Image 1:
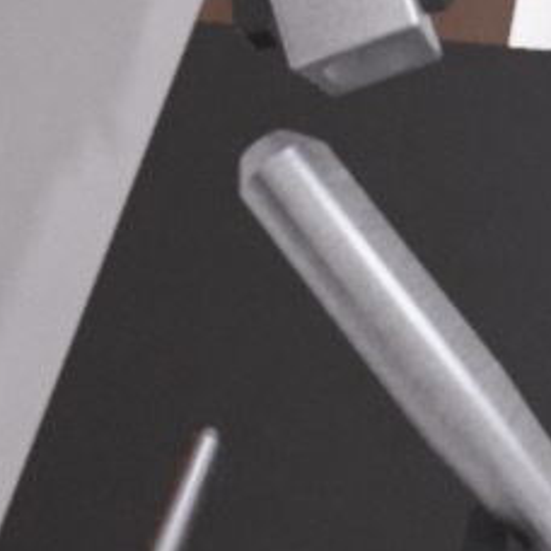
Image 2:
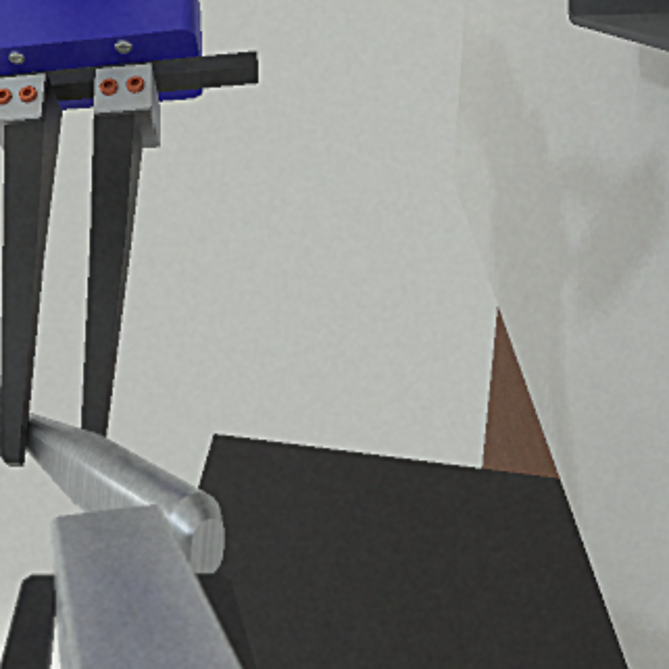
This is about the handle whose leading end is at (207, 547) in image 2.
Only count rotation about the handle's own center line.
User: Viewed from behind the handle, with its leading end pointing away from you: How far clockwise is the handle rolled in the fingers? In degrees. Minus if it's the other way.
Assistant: -11

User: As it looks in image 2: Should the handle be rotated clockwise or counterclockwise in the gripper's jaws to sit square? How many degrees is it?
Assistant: counterclockwise, 11°

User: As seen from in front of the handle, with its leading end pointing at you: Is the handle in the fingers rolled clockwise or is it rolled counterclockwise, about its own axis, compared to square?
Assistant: clockwise

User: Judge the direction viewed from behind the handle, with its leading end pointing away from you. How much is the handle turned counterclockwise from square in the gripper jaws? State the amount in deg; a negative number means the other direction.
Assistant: +11
